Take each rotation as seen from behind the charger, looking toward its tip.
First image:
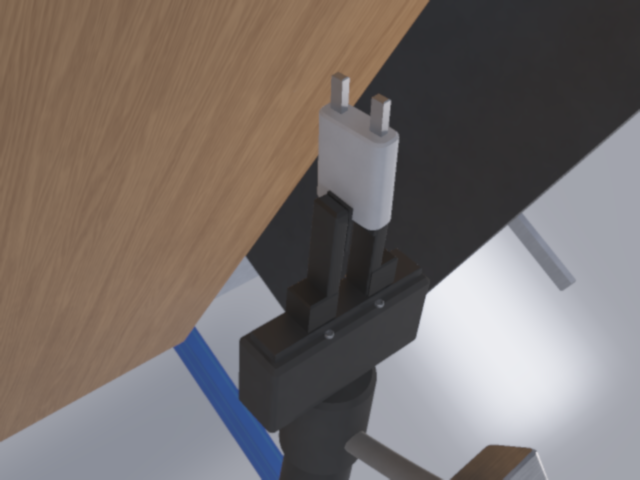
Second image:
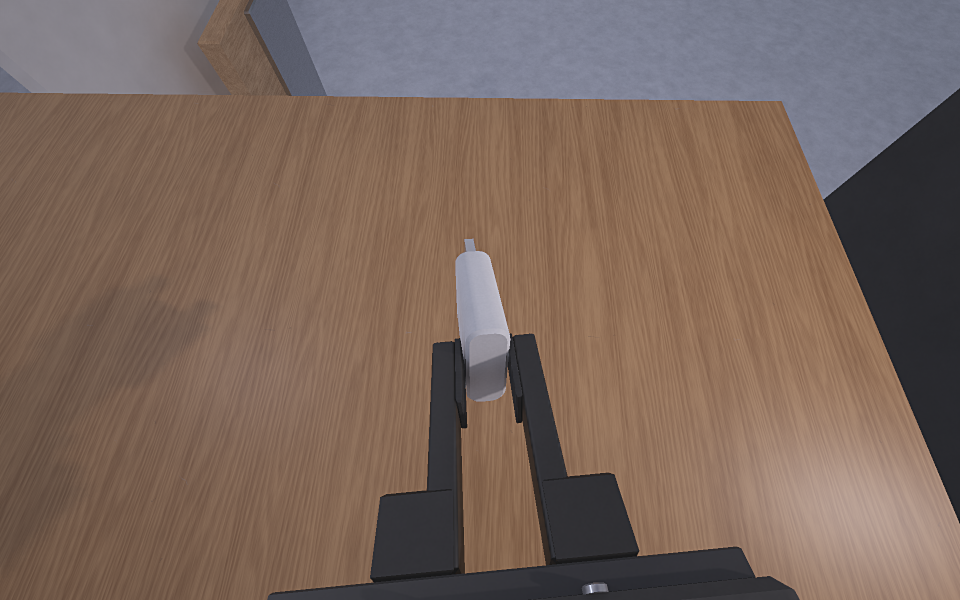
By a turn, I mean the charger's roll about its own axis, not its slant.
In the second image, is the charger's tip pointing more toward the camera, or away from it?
away

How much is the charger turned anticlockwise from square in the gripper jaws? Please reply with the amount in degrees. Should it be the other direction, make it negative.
-5

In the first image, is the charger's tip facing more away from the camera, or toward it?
toward

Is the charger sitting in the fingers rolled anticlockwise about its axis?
no
